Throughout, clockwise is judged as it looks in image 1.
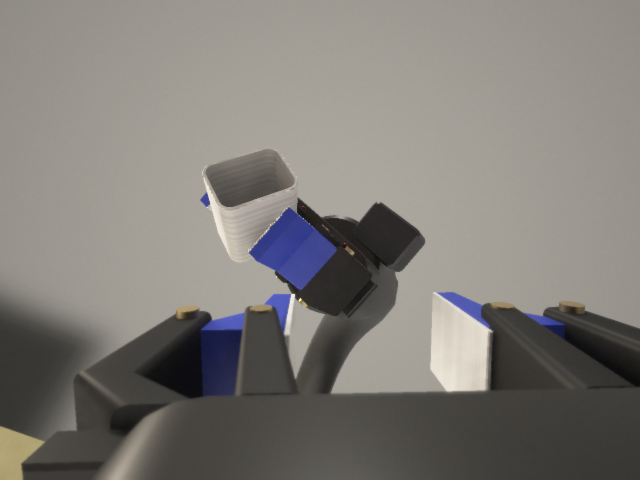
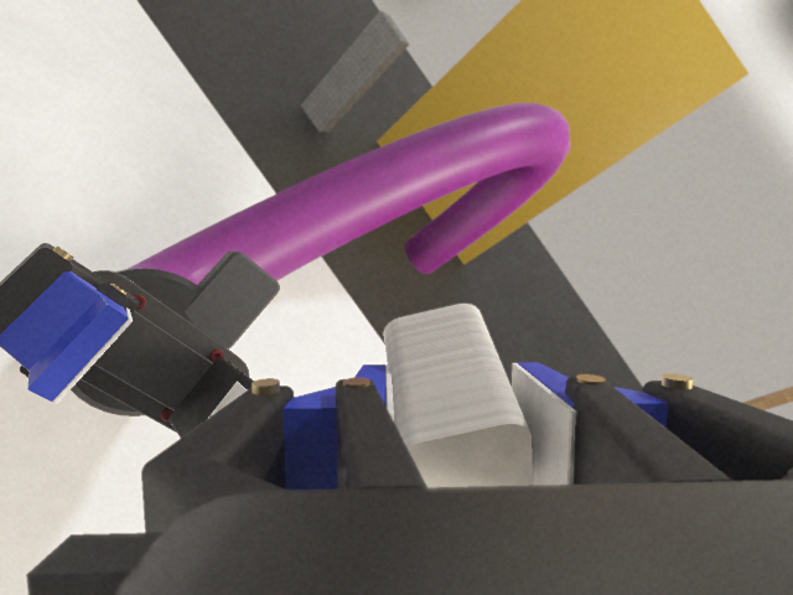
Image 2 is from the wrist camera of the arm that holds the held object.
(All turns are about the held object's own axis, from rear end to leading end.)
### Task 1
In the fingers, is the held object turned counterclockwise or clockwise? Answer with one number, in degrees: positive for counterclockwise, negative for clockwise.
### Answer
-13
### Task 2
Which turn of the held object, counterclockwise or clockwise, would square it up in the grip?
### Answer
Counterclockwise
